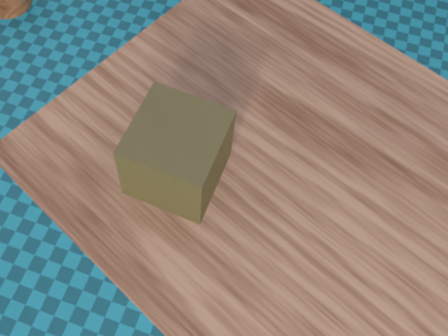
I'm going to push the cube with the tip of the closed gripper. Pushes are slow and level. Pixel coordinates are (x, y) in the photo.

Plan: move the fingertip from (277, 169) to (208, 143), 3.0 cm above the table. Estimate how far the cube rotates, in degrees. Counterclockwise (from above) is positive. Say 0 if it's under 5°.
20
